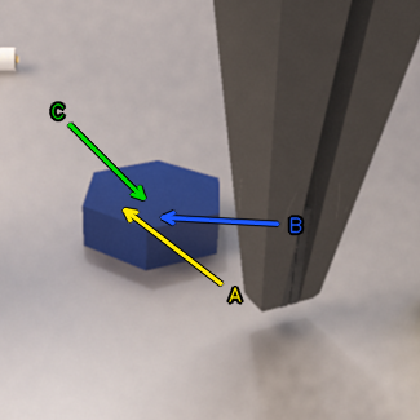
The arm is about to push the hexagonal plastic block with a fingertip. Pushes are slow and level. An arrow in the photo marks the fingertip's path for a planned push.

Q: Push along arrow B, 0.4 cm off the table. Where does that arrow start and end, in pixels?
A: From (277, 223) to (163, 217)

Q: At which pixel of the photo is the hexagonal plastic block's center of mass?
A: (152, 211)

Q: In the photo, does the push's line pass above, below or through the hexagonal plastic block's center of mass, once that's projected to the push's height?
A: Through it

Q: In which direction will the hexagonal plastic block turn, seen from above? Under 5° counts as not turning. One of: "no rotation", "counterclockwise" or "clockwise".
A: no rotation
